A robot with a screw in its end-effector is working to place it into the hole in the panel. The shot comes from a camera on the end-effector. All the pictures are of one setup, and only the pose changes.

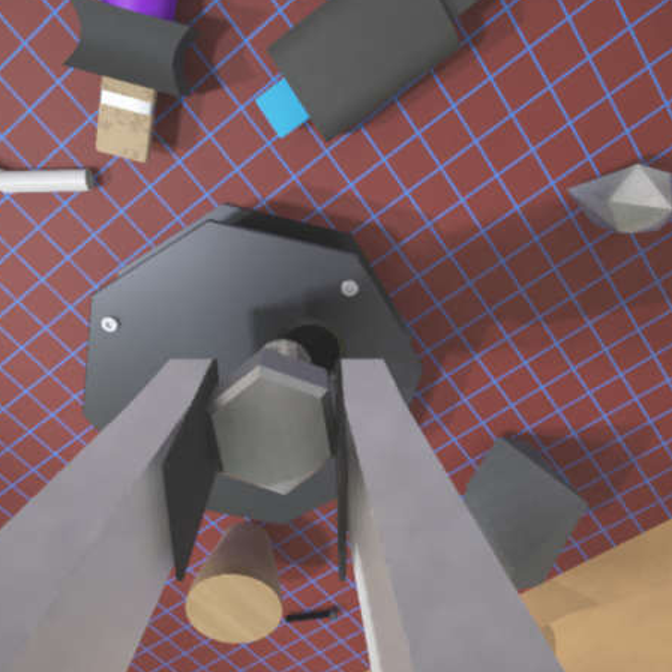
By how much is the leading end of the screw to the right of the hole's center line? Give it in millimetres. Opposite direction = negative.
-7.0
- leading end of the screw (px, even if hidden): x=283, y=365
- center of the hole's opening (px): x=310, y=353

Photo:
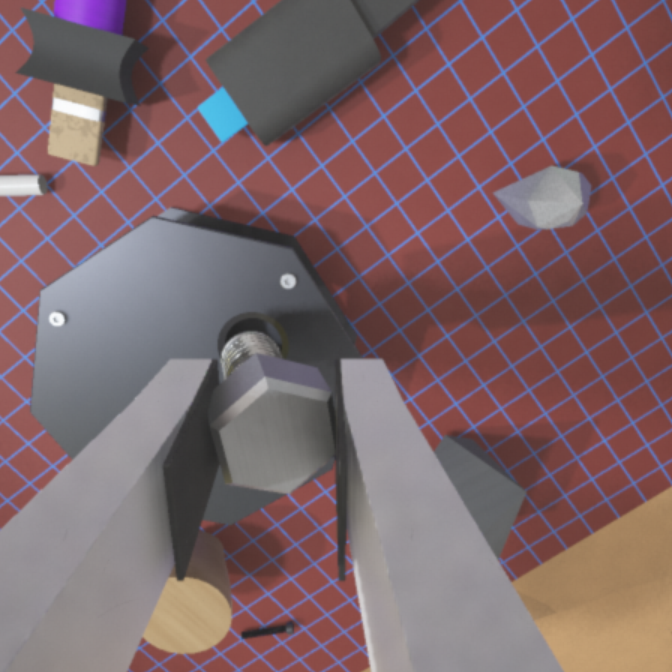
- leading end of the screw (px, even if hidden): x=250, y=357
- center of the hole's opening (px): x=253, y=346

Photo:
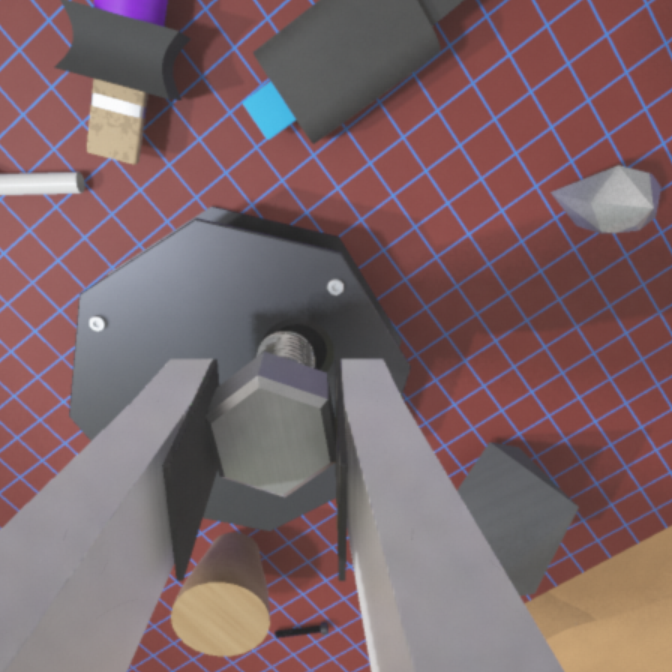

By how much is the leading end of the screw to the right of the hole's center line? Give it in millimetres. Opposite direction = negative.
-2.9
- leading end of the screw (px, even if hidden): x=285, y=357
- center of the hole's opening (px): x=297, y=353

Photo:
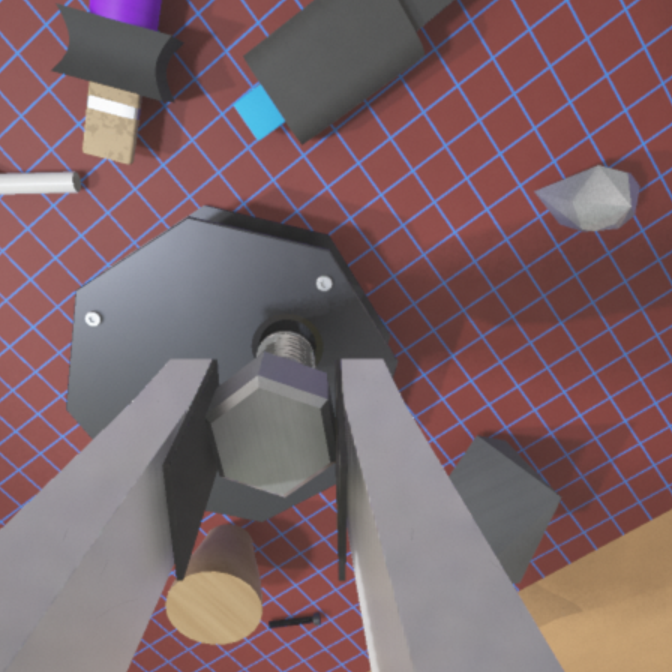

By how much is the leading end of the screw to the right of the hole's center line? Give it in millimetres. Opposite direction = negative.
0.0
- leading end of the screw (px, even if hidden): x=285, y=357
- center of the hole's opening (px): x=287, y=347

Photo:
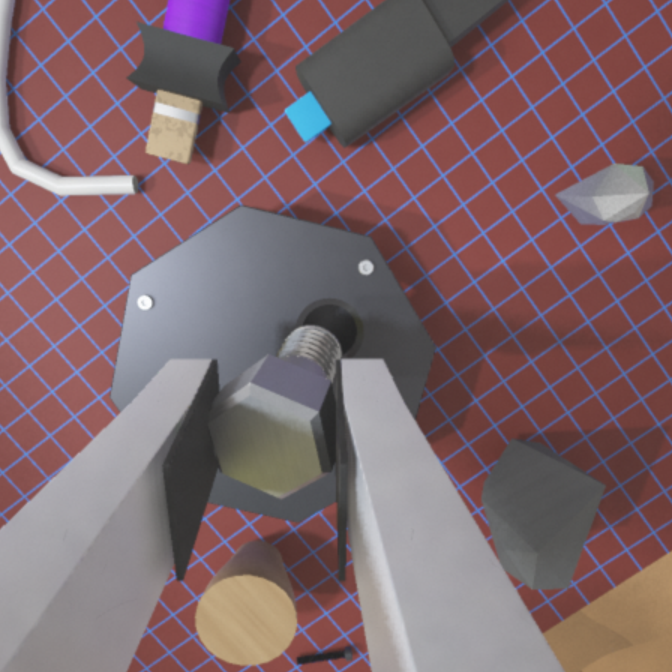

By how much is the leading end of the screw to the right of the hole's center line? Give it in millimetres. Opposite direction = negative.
-4.3
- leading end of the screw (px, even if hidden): x=313, y=350
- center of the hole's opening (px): x=329, y=332

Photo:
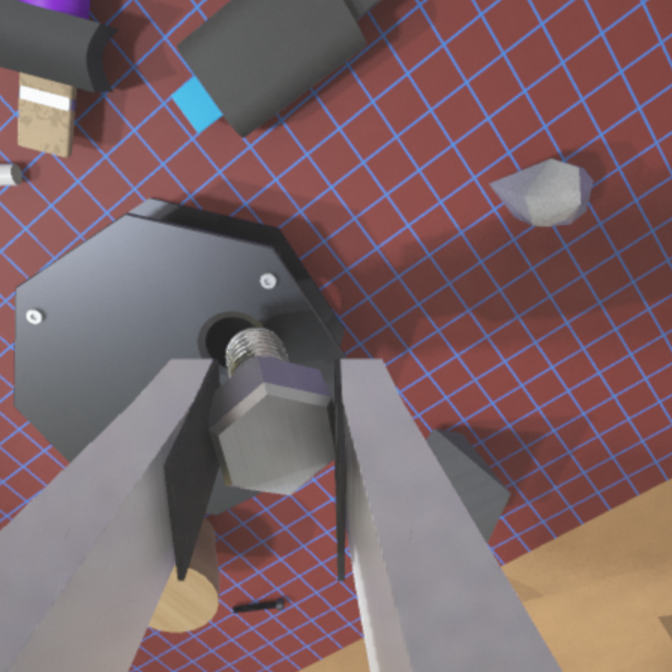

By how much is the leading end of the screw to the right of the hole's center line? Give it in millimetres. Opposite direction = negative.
6.1
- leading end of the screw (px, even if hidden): x=255, y=352
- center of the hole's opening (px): x=234, y=345

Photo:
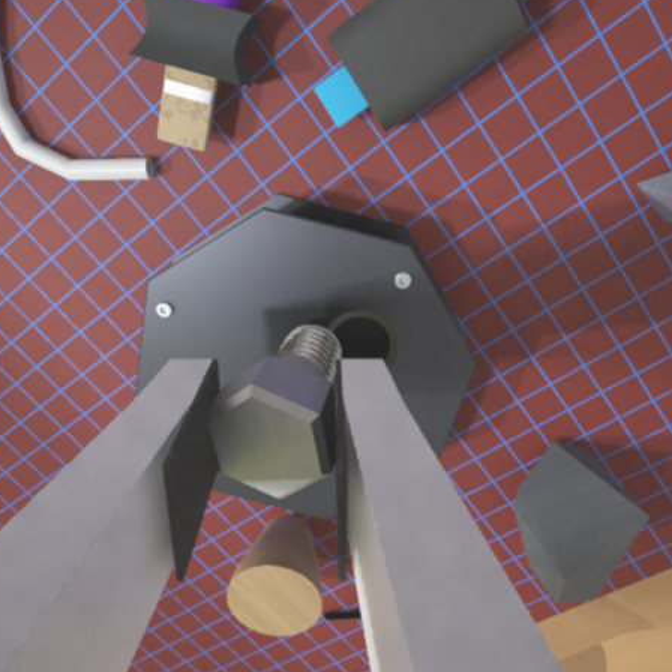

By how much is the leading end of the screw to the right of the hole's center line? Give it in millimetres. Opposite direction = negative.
-12.2
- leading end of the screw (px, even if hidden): x=313, y=349
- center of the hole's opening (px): x=360, y=345
